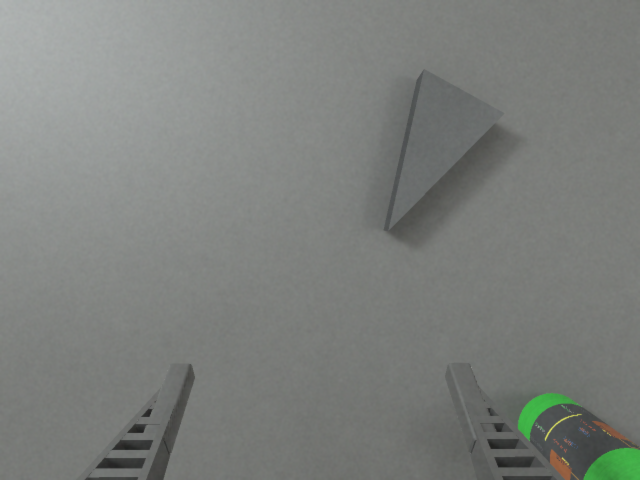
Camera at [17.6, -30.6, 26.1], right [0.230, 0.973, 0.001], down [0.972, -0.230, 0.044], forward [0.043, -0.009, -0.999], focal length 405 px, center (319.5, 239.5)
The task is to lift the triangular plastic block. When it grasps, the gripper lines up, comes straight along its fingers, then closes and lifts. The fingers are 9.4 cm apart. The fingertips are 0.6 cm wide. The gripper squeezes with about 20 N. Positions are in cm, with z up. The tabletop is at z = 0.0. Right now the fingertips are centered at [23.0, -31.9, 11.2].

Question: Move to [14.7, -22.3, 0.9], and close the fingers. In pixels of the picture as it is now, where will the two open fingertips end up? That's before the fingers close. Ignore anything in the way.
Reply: [363, 146] and [515, 146]

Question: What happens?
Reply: It's held firmly, and lifts cleanly.

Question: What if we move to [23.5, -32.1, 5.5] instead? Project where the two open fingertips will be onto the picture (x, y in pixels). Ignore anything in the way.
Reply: [226, 341] and [409, 340]

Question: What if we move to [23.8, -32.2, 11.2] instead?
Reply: [189, 393] and [441, 392]

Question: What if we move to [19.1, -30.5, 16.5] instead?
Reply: [143, 283] and [537, 282]

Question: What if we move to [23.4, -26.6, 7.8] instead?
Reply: [331, 326] and [538, 326]
